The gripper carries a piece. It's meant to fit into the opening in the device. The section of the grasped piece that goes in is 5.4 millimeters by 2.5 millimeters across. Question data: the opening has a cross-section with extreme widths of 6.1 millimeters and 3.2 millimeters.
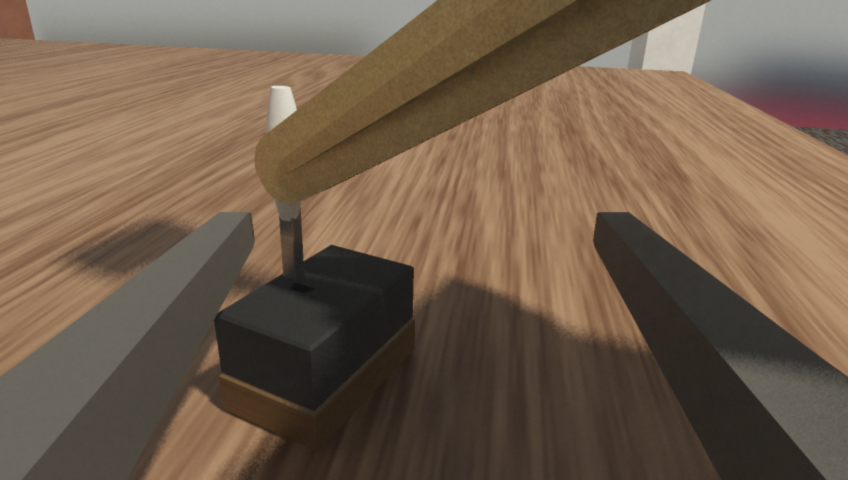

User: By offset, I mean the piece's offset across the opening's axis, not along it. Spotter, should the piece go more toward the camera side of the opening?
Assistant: Yes

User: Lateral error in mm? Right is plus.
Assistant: -1.7 mm

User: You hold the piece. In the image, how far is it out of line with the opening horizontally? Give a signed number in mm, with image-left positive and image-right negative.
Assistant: +1.7 mm
